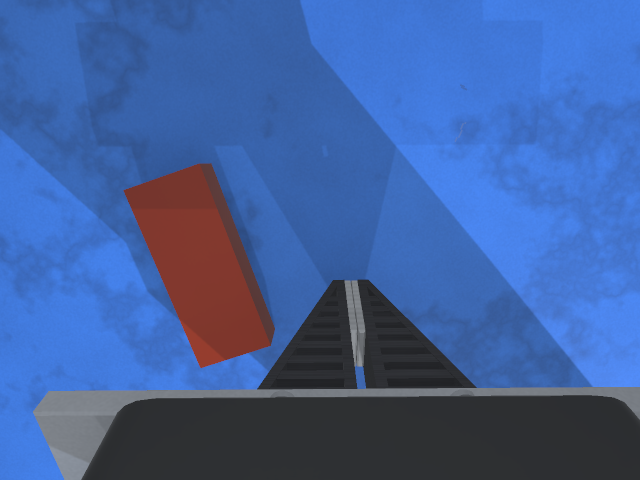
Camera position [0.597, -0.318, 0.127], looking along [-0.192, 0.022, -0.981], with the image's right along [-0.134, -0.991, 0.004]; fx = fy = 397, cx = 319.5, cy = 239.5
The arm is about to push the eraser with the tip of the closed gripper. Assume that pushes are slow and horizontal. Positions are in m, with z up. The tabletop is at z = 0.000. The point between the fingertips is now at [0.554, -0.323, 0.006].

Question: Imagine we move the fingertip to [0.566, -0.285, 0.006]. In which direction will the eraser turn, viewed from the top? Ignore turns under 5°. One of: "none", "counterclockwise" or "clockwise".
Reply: clockwise

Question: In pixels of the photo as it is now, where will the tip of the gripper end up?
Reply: [226, 274]
